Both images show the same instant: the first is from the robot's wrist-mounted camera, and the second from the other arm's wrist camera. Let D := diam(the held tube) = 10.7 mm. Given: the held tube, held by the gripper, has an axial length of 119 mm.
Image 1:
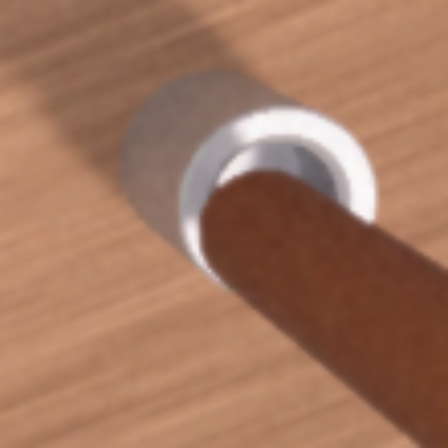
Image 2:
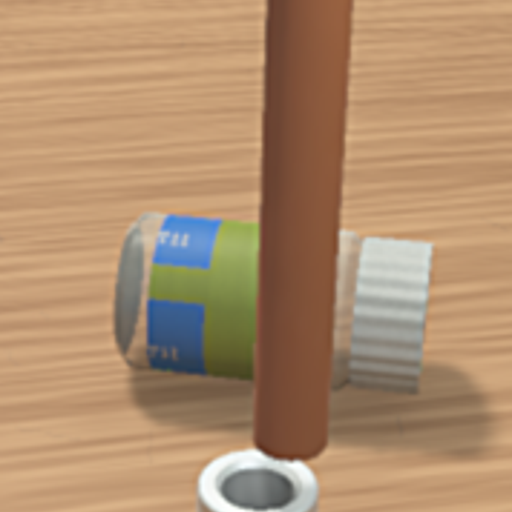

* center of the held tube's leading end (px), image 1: (260, 230)
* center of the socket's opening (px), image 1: (279, 205)
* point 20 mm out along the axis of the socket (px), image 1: (366, 263)
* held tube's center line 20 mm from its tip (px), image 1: (350, 294)
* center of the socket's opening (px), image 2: (258, 484)
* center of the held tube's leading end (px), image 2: (290, 440)
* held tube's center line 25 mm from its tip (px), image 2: (296, 287)
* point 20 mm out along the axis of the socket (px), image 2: (262, 367)
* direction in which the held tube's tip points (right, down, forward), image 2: [-0.01, 0.89, 0.46]
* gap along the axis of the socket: 8.1 mm
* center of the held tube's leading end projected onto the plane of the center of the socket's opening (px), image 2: (287, 486)
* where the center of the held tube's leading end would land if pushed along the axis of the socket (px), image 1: (229, 208)
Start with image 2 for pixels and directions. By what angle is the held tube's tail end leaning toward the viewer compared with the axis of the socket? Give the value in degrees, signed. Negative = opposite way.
0
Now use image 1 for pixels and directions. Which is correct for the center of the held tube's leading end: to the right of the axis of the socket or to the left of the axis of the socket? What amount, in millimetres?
4.3 mm left
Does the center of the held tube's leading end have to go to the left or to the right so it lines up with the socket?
right
